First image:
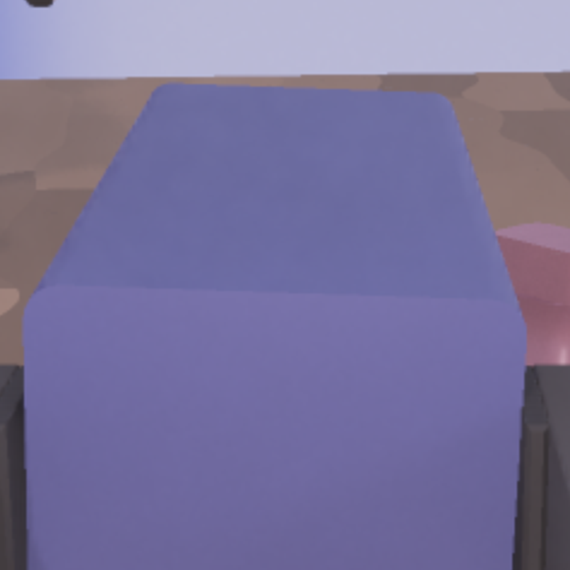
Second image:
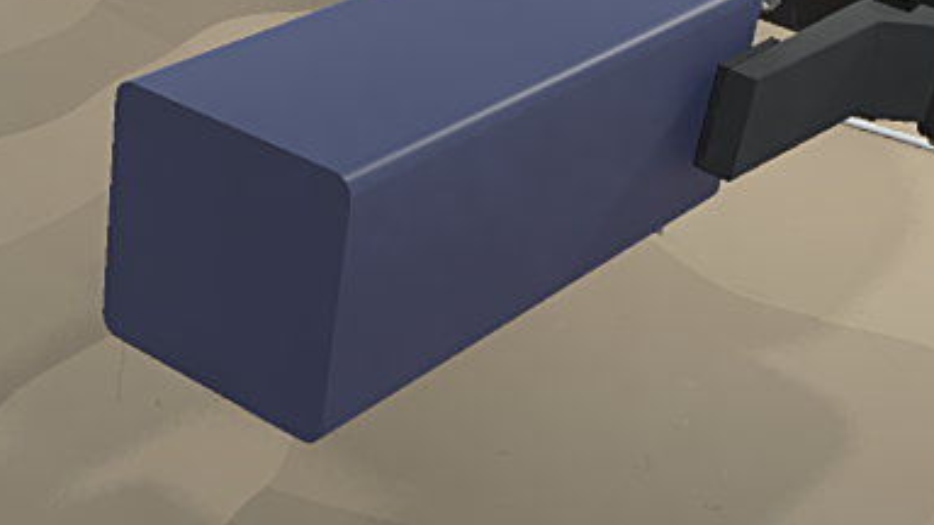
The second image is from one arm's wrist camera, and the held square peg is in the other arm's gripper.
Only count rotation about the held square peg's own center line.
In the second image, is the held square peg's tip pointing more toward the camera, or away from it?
toward
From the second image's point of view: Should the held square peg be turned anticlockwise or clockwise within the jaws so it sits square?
clockwise
